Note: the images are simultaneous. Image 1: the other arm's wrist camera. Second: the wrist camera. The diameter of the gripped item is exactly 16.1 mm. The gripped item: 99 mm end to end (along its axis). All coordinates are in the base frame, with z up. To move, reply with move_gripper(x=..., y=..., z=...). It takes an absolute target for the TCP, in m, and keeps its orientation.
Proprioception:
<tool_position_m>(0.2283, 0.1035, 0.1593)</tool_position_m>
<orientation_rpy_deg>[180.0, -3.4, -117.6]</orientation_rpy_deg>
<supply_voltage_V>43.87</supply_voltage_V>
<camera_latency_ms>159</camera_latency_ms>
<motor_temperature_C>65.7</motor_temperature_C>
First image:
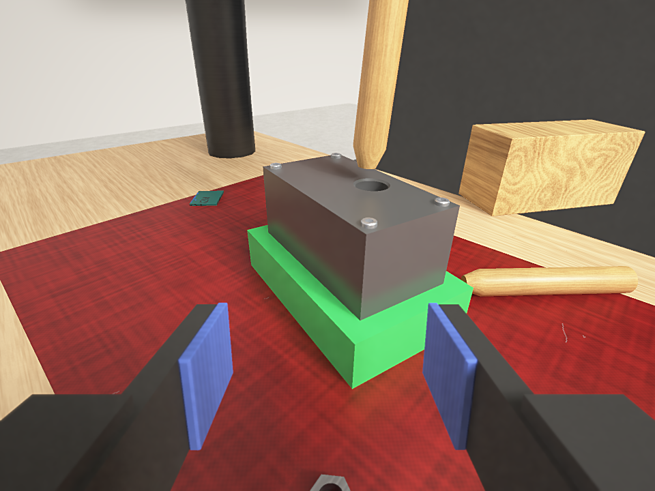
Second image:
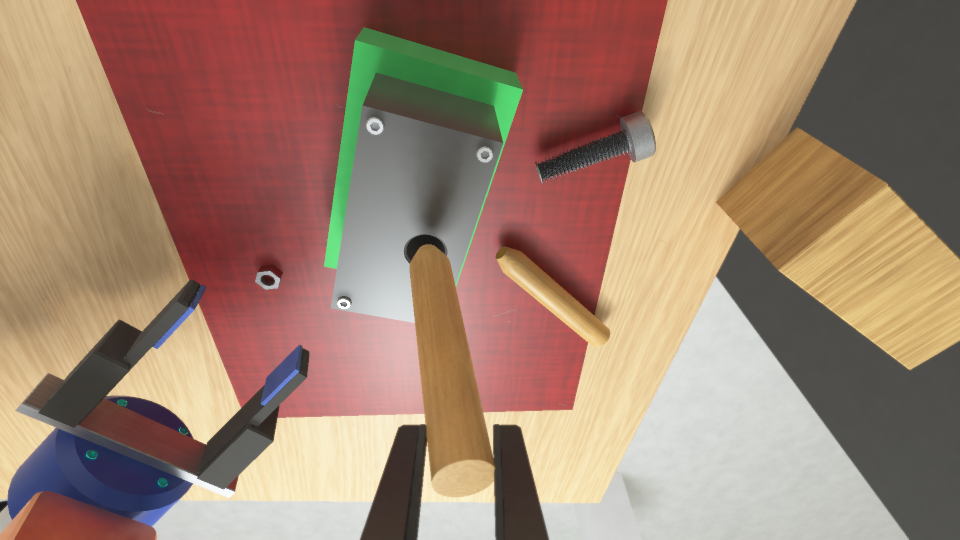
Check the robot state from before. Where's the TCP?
(0.2283, 0.1035, 0.1593)

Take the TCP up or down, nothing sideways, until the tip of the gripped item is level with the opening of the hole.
move_gripper(x=0.2283, y=0.1035, z=0.1518)
